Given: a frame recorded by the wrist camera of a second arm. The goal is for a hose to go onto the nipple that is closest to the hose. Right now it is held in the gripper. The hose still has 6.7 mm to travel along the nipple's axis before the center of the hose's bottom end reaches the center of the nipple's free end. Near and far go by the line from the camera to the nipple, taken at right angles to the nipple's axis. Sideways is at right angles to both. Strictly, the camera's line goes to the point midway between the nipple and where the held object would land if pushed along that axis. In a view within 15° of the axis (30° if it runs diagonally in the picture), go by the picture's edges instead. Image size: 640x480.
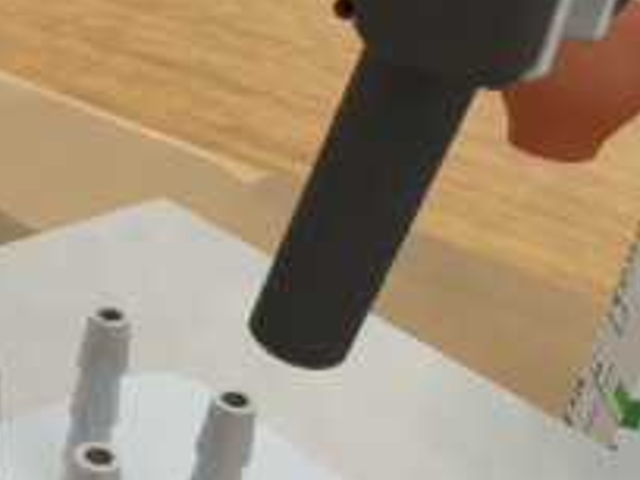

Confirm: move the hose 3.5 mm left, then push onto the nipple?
No. Tilt the hose's back end 8.0° left and 4.1° farther from the camera, pivoting on its lower end. Then make that move, and guide it straight on.
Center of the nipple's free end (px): (235,399)
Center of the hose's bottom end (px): (296,339)
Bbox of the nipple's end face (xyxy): [212, 386, 258, 412]
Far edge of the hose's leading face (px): (303,312)
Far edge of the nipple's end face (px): (238,388)
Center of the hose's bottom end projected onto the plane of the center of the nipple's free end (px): (279,408)
